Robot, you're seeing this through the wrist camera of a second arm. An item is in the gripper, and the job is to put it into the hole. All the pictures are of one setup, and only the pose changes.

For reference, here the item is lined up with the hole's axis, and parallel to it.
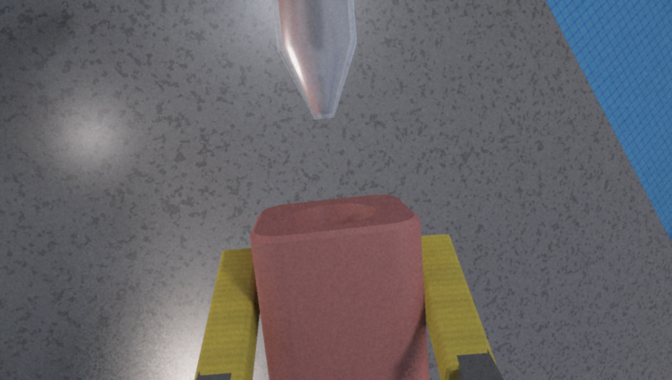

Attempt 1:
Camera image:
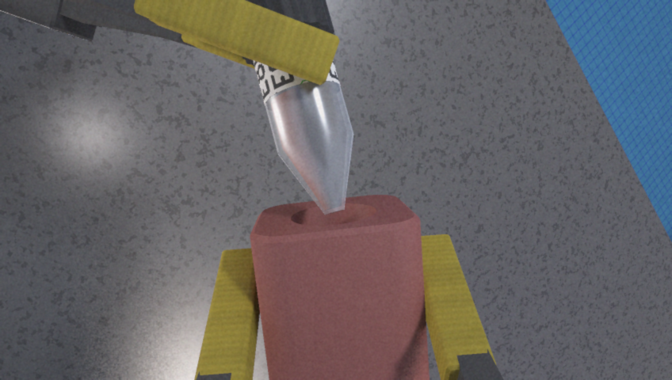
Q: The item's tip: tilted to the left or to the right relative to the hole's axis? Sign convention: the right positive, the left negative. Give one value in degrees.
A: +10
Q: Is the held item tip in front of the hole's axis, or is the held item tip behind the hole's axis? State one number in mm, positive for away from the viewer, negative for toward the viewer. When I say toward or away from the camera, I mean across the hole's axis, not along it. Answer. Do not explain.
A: -5.5
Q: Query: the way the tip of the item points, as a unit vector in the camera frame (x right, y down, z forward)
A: [0.27, 0.96, -0.09]

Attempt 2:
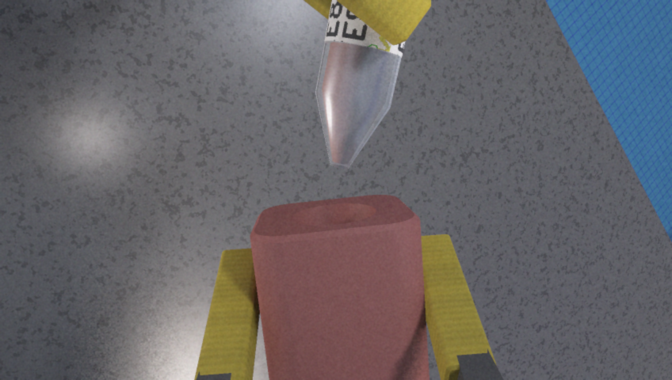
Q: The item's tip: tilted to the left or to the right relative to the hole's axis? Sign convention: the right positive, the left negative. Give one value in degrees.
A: -17
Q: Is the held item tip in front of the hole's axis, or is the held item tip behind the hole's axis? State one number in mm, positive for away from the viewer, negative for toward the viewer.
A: +1.8
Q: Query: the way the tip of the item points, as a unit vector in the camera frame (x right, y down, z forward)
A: [-0.20, 0.96, 0.21]

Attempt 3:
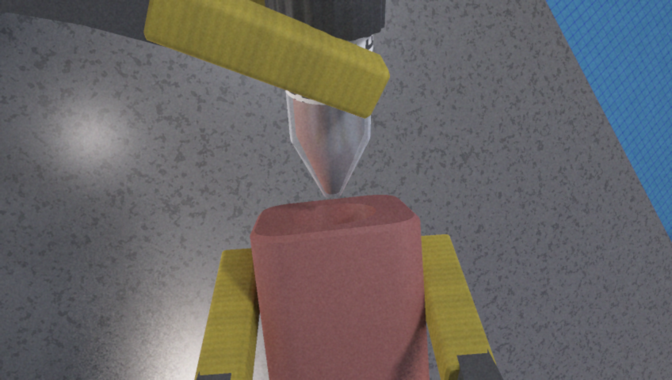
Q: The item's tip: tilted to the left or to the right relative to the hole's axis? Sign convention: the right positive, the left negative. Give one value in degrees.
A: -3
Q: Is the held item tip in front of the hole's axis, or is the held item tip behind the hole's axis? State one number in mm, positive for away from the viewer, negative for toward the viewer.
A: +1.8
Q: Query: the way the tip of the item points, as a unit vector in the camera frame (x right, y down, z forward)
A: [0.01, 0.81, 0.58]

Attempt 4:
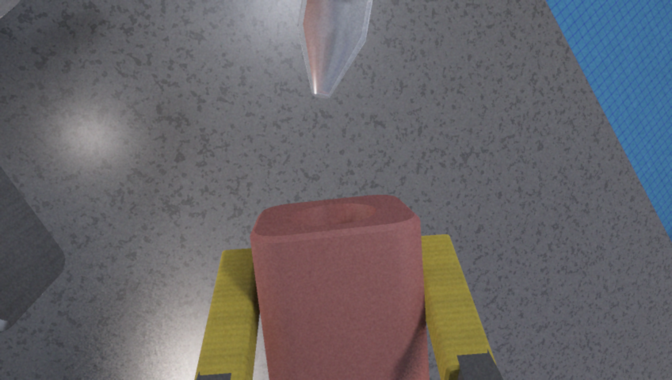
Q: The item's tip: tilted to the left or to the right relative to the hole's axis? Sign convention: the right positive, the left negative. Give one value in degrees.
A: -15
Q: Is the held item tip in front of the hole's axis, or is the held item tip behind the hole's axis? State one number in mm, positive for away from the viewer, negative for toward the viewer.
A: +9.2
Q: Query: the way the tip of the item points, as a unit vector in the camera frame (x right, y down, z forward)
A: [-0.17, 0.99, 0.00]

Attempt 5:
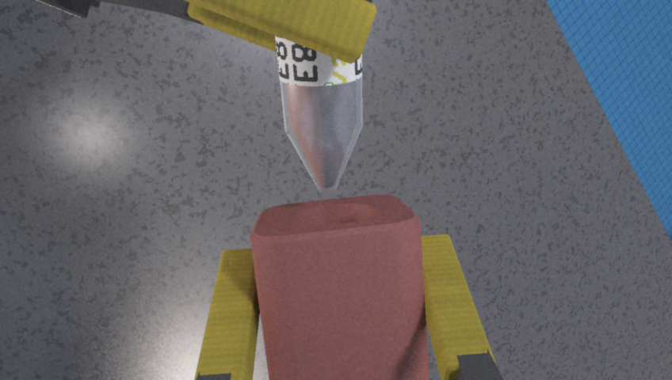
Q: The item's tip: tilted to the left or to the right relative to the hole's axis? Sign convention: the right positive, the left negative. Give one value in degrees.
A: -2
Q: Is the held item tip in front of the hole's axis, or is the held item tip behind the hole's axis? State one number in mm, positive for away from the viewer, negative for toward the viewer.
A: +2.6
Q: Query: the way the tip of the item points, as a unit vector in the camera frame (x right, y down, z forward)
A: [0.03, 0.89, 0.46]

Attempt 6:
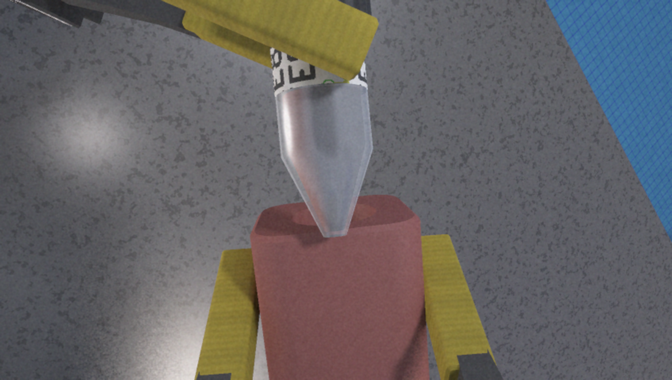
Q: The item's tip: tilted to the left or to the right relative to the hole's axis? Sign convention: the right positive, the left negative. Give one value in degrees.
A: 0
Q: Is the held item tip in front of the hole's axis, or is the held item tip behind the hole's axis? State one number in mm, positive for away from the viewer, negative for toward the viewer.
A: -16.2
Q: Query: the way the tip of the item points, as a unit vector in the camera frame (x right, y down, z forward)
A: [0.10, 1.00, 0.00]
